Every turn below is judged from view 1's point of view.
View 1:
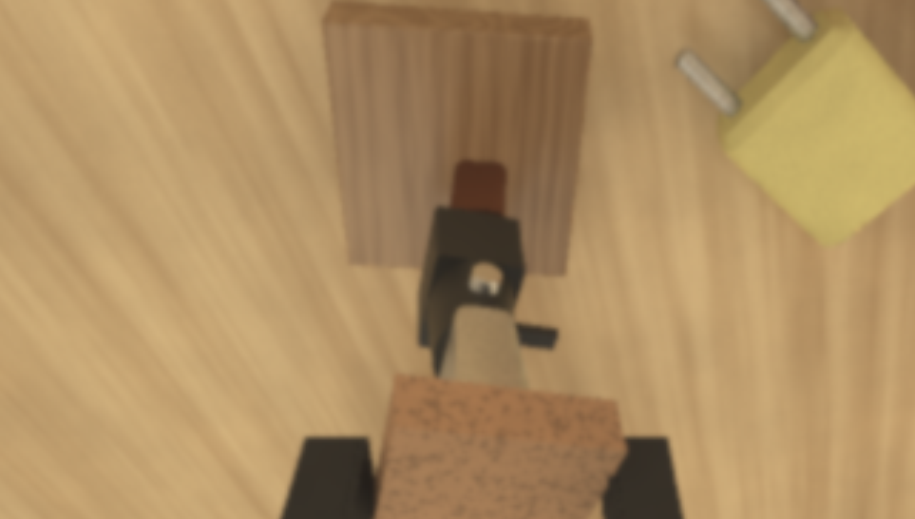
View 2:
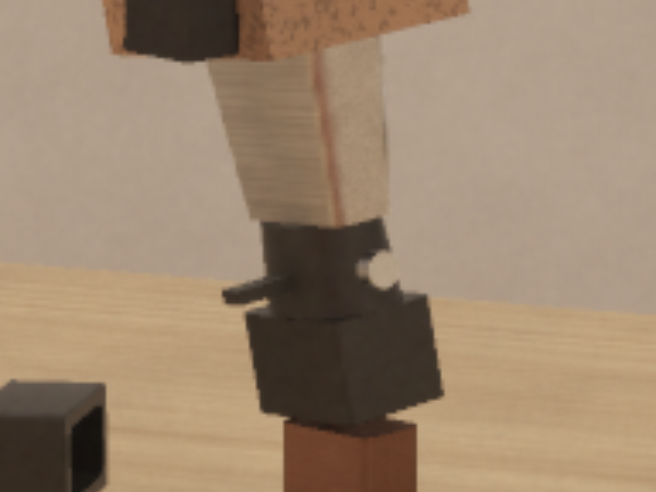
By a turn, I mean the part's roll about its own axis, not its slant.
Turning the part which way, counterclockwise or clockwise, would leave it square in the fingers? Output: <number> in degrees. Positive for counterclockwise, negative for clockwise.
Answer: 15
